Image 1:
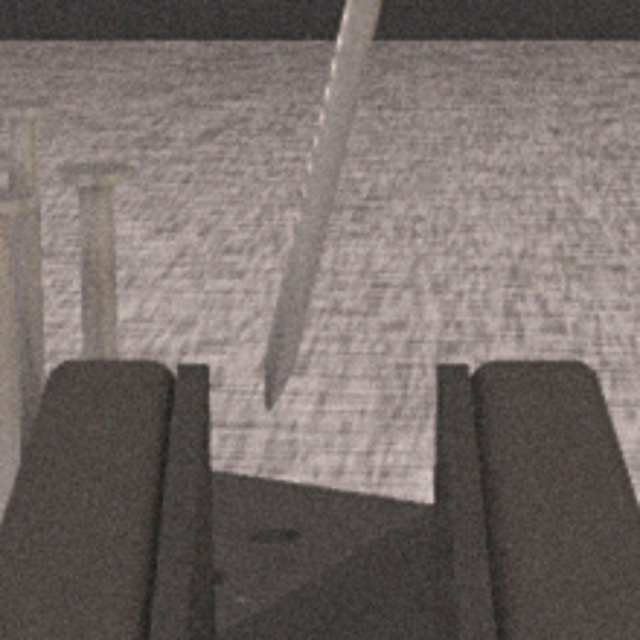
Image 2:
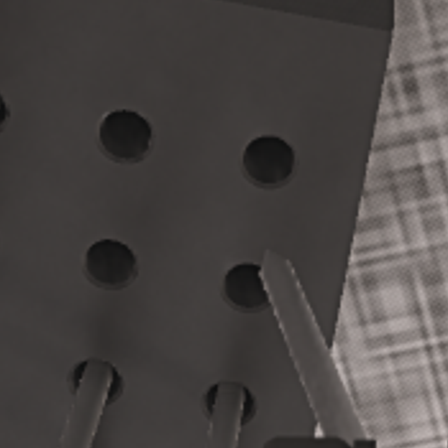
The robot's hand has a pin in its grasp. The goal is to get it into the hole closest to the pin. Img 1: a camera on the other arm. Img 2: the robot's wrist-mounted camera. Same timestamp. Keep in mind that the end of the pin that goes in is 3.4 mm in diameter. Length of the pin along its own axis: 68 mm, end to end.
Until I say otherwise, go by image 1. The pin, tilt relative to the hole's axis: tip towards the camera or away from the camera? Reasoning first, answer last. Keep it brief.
If it were straight, the pin would be seen about 75° from end-on
It's seen about 70° from end-on
Its back end leans 75 - 70 = 5° towards the camera, so its tip points away from the camera
So: away

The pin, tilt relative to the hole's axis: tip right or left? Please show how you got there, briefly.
Tip at (268, 411)
30 mm back along its center line: (331, 140)
If it were straight, that would be at (263, 128)
The difference has a component of 67.3 px right
At about 9.79 px/mm, that's 67.3 / 9.79 = 6.9 mm
Its back end leans asin(6.9 / 30) = 13° that way, so its tip points left
So: left

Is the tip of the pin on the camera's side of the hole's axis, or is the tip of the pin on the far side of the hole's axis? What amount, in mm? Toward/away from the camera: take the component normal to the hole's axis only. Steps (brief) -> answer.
Image 1: tip at (268, 411), hole at (275, 533)
Image 2: tip at (267, 251), hole at (268, 161)
Let g be the gap along the axis, d the offset away from image 1's camera, and s the offset to the right in image 1
s ≈ -0.6 mm
In image 1 it looks 12.7 mm out along the axis: 0.95 g + 0.31 d = 12.7
In image 2 it looks 9.2 mm out along the axis: 0.39 g - 0.78 d - 0.49 s = 9.2
Solving: g = 14.7 mm, d = -4.1 mm
So: 4.1 mm to the camera's side
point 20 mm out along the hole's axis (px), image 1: (272, 353)
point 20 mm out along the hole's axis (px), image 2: (253, 237)
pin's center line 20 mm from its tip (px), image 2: (304, 340)
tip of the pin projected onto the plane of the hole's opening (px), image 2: (277, 194)
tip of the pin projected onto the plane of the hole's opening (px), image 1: (270, 545)
